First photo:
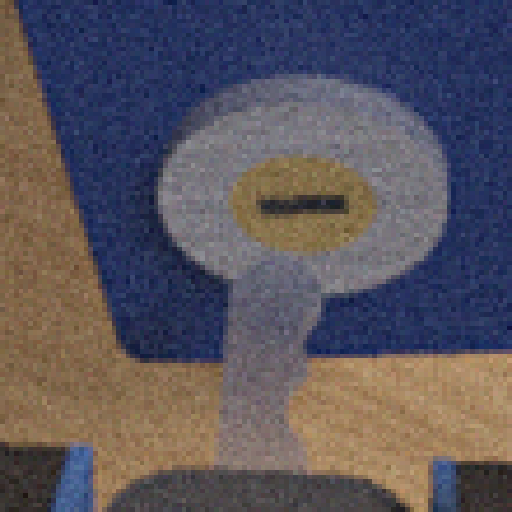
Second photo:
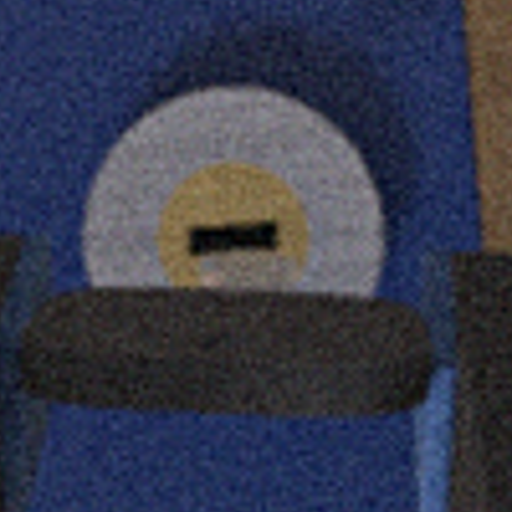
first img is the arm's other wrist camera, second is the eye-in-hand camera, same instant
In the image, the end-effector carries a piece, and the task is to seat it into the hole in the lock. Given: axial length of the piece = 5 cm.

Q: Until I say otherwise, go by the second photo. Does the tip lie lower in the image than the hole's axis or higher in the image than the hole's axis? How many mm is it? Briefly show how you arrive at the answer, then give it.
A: Tip at (249, 265), hole at (233, 238)
Gap along the axis ≈ 8.5 mm
Pushed straight in, it lands at (252, 251)
Its miss has a component of 13.4 px toward the bottom of the picture
Scale that way ≈ 10.78 px/mm
Offset = 13.4 / 10.78 = 1.2 mm
=> Lower, 1.2 mm
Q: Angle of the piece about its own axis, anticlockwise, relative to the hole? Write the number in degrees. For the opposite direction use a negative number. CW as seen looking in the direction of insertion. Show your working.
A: Across its tip, its midline runs from (235, 264) to (263, 265)
Matched to the hole, that would run from (235, 266) to (263, 264)
So it's rolled about 6° clockwise
=> -6
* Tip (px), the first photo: (278, 264)
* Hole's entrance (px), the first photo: (302, 205)
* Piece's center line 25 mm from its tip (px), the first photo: (263, 499)
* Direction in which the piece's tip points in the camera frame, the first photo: [0.04, -0.73, 0.68]
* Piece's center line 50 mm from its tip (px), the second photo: (219, 386)
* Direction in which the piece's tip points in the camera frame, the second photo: [0.01, 0.03, 1.00]
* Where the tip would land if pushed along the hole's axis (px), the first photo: (283, 196)
